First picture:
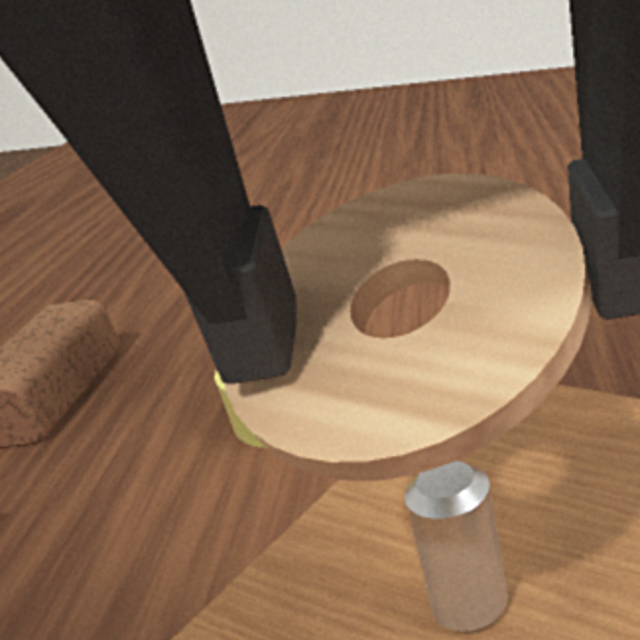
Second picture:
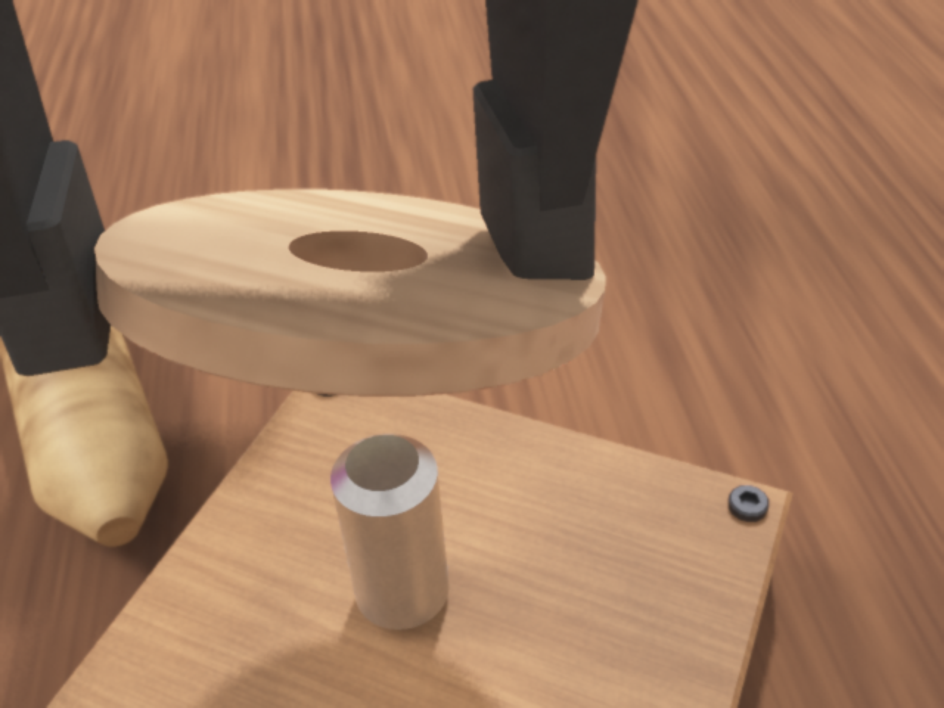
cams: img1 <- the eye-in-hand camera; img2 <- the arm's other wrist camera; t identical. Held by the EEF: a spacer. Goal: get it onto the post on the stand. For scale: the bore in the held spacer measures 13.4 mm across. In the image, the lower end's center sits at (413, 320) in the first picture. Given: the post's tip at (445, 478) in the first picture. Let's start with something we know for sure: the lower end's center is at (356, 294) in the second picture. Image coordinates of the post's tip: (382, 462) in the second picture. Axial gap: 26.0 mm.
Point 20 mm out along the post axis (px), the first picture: (421, 362)
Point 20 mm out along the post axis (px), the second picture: (362, 335)
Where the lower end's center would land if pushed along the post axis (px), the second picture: (383, 467)
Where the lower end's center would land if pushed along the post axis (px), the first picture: (444, 475)

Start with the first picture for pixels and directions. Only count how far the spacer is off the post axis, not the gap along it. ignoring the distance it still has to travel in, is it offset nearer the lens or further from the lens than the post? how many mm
further from the lens, 0.8 mm

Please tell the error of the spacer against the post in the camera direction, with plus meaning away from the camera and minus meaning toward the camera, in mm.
+0.8 mm

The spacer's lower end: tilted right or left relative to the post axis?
Right

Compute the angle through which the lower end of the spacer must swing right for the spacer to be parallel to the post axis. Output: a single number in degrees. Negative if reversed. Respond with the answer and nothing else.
-13

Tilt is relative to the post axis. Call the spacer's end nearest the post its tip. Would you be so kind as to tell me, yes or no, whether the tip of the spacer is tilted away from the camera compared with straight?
Yes

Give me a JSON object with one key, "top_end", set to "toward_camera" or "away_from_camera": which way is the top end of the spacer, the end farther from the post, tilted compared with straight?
{"top_end": "toward_camera"}

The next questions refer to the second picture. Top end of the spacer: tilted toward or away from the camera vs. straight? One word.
away

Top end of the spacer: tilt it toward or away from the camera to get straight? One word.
toward

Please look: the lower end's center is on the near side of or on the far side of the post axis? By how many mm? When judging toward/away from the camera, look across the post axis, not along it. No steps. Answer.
0.7 mm to the near side
